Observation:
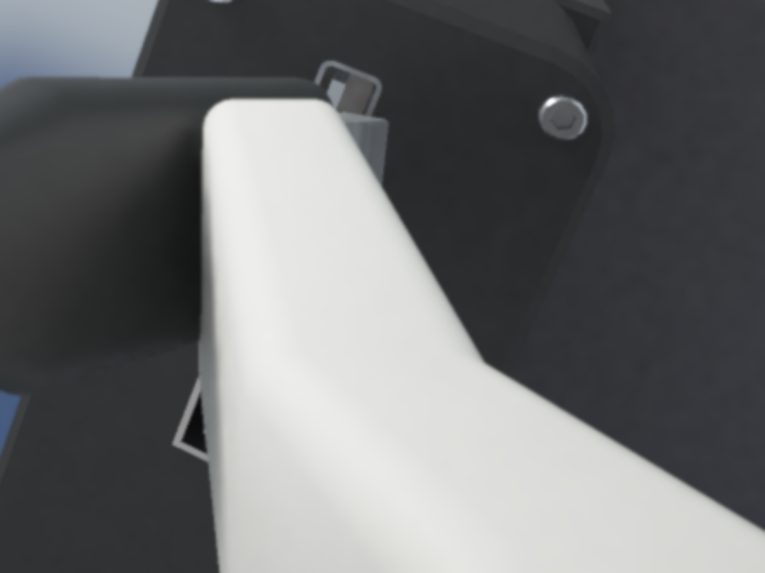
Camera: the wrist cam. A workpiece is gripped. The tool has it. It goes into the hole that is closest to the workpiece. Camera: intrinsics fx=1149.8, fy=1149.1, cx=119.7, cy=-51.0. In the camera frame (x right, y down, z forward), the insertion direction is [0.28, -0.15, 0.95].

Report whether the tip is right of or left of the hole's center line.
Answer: right

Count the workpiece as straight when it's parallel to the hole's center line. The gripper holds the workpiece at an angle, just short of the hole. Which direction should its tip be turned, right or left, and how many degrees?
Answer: Left, 25 degrees

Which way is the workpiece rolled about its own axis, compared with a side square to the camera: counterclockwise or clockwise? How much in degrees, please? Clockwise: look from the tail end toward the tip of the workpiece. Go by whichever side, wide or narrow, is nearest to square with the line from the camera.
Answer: clockwise, 19°

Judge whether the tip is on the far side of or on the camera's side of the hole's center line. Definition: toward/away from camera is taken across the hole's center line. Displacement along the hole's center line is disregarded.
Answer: far side

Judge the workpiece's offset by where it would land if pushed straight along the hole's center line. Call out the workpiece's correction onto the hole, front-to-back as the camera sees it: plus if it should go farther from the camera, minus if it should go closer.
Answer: -1 mm

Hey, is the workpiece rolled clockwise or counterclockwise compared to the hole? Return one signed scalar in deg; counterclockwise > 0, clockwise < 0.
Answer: 18

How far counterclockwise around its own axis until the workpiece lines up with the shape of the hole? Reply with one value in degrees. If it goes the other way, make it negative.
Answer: -18

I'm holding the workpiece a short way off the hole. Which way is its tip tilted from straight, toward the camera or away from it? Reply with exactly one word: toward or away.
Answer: away

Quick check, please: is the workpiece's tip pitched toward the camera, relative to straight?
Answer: No
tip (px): (359, 183)
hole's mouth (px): (329, 132)
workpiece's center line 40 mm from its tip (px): (60, 228)
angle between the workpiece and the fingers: 44°
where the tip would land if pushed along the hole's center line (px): (366, 153)
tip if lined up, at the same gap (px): (319, 159)
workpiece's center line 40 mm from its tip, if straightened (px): (301, 423)
